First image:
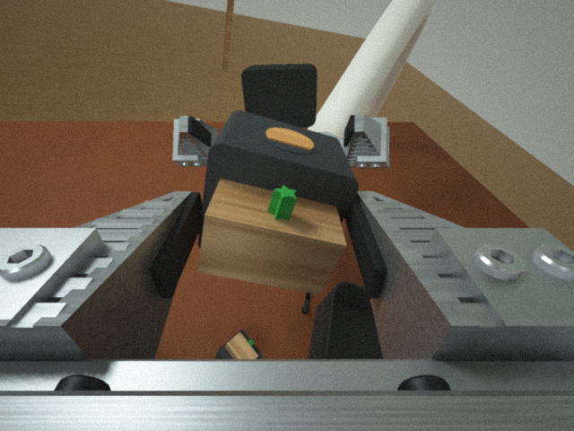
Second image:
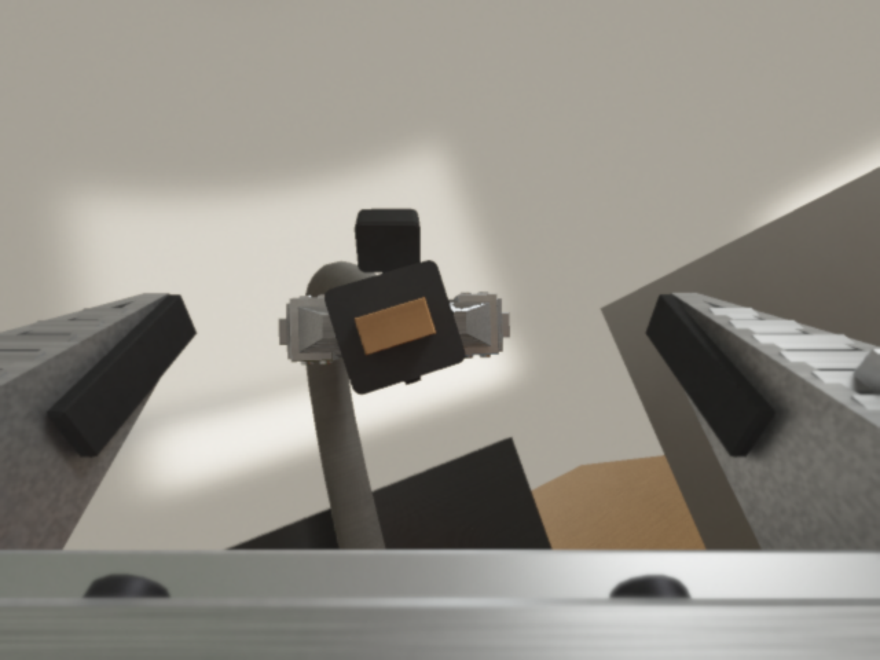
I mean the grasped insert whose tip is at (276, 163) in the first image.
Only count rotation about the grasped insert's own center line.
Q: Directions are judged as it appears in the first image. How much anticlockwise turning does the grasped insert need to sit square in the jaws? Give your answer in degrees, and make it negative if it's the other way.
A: 16

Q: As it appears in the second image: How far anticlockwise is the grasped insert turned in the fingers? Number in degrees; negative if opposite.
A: 16
